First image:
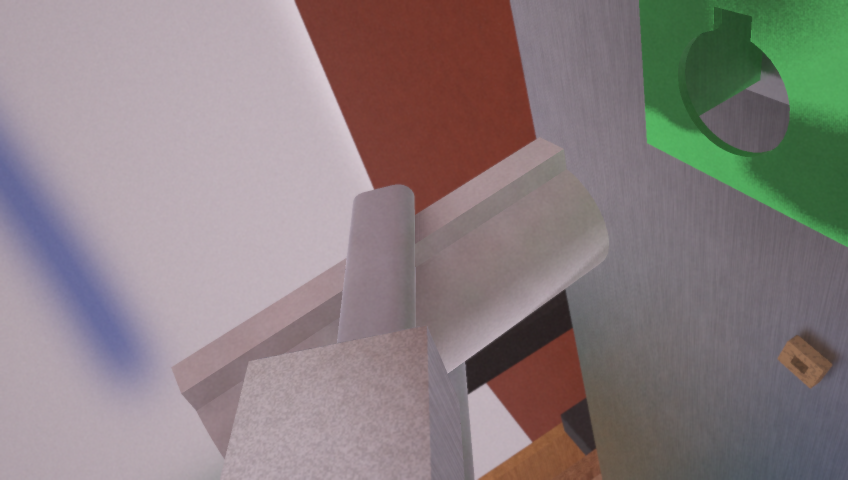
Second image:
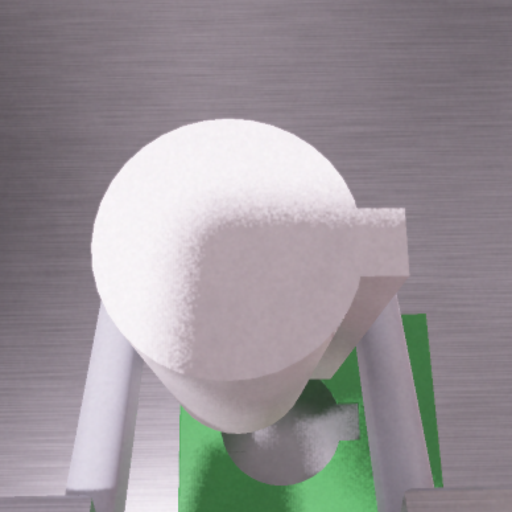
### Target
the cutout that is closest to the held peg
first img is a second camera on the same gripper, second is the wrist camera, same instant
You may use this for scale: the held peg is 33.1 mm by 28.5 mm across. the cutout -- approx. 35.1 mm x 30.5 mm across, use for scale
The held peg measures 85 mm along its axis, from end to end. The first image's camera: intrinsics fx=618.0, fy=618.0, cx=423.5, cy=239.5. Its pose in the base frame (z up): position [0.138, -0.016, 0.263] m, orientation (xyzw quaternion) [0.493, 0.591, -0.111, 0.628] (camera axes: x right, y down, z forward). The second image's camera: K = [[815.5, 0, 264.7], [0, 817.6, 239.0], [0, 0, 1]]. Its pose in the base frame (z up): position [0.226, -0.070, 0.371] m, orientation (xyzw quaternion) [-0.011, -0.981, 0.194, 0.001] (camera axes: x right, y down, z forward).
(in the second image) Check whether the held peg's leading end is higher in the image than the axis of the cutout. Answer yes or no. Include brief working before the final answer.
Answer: Tip at (237, 362), cutout at (281, 422)
Gap along the axis ≈ 44.0 mm
Pushed straight in, it lands at (243, 403)
Its miss has a component of 18.7 px up in the image
Scale that way ≈ 3.99 px/mm
Offset = 18.7 / 3.99 = 4.7 mm
Answer: Yes
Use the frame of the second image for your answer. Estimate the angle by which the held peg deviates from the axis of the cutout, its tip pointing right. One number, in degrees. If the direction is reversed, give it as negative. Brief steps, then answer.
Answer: Tip at (237, 362)
50 mm back along its center line: (233, 311)
If it were straight, that would be at (226, 279)
The difference has a component of 7.4 px right
At about 6.83 px/mm, that's 7.4 / 6.83 = 1.1 mm
Its rear end leans asin(1.1 / 50) = 1° that way, so its tip points left
Answer: -1
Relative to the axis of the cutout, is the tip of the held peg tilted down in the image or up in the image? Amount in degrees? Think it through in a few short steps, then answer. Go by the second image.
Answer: Tip at (237, 362)
50 mm back along its center line: (233, 311)
If it were straight, that would be at (226, 279)
The difference has a component of 31.2 px down in the image
At about 6.51 px/mm, that's 31.2 / 6.51 = 4.8 mm
Its rear end leans asin(4.8 / 50) = 6° that way, so its tip points up in the image
Answer: 6° up
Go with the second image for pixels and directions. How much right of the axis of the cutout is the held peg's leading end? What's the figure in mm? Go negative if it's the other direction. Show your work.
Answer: Tip at (237, 362), cutout at (281, 422)
Gap along the axis ≈ 44.0 mm
Pushed straight in, it lands at (243, 403)
Its miss has a component of 37.5 px left
Scale that way ≈ 3.95 px/mm
Offset = 37.5 / 3.95 = 9.5 mm
Answer: -9.5
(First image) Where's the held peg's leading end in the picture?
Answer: (562, 211)
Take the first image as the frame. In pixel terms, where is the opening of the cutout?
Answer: (729, 96)
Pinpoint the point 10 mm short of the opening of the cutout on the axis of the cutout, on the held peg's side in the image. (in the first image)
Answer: (694, 116)
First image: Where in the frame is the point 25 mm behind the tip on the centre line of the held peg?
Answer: (475, 270)
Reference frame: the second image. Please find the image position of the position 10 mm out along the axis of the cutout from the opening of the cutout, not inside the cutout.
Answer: (281, 415)
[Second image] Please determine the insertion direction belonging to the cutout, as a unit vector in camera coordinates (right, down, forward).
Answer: [0.00, 0.38, 0.92]
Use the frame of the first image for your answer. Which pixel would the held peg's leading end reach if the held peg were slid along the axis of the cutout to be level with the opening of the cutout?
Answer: (710, 123)
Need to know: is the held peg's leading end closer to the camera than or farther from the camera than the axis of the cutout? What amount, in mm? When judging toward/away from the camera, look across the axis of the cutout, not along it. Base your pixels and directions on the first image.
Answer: 10.0 mm farther
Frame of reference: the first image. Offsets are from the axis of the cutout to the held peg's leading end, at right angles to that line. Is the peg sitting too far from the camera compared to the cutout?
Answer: Yes
